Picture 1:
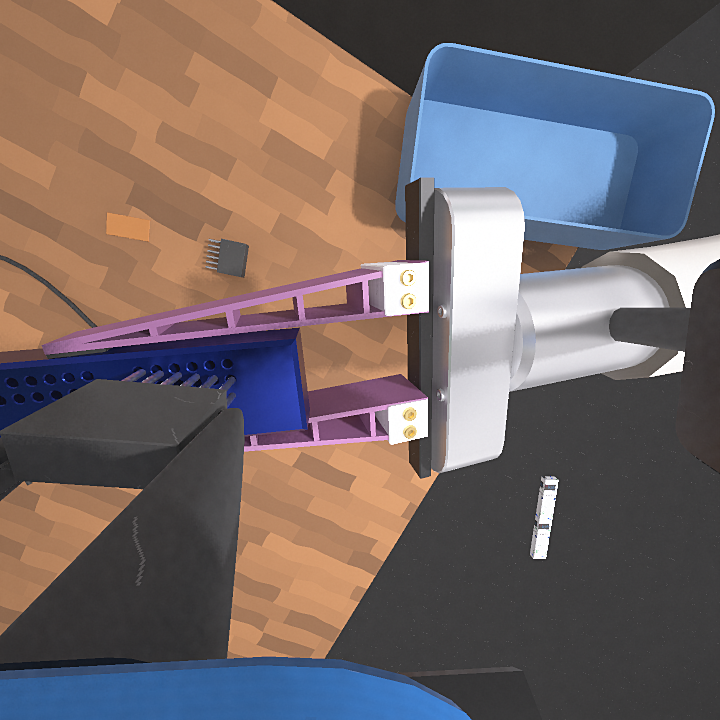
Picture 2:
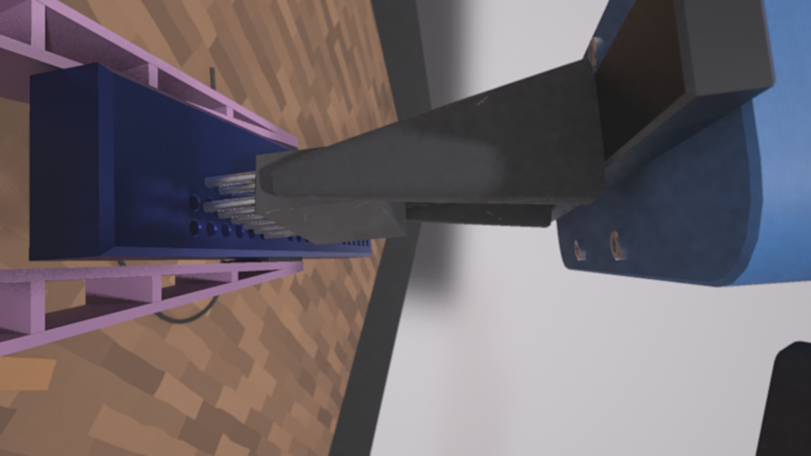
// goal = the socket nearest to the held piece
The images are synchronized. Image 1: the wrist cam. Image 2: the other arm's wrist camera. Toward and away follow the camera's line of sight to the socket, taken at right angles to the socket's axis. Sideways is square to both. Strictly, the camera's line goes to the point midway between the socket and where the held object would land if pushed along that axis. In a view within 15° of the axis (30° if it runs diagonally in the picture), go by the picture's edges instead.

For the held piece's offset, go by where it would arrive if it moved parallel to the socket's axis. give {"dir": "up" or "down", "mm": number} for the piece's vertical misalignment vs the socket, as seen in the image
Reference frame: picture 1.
{"dir": "down", "mm": 2.3}
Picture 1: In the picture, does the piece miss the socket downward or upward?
It misses downward in the picture.
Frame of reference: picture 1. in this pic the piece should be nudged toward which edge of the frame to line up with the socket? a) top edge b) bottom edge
a
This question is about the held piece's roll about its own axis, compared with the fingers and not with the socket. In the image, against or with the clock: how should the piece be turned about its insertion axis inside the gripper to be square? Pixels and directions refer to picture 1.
against the clock
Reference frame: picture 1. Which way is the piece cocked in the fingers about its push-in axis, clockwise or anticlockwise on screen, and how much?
clockwise, 9°
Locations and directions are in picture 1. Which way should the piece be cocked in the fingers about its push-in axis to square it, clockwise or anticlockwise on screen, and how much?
anticlockwise, 9°
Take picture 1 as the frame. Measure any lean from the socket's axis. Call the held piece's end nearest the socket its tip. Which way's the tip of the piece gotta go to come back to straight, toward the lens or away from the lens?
Away
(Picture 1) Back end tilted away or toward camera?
away
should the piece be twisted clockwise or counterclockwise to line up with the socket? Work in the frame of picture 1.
counterclockwise
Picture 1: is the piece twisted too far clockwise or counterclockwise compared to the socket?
clockwise
